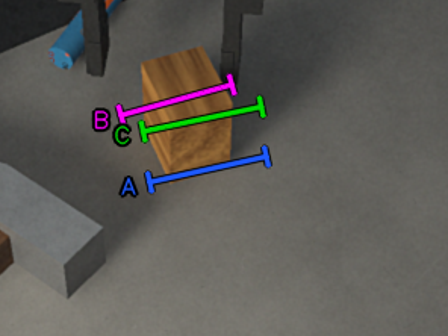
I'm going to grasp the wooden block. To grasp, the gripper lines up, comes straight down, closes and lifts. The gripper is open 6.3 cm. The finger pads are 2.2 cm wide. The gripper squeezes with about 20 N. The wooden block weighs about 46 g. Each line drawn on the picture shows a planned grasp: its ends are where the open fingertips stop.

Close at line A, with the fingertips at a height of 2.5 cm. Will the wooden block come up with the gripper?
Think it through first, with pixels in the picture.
Open fingertips: (149, 182) and (266, 156)
Way in: clear.
Between the pads: nothing. They close 0.4 cm to the side of it.
Answer: No
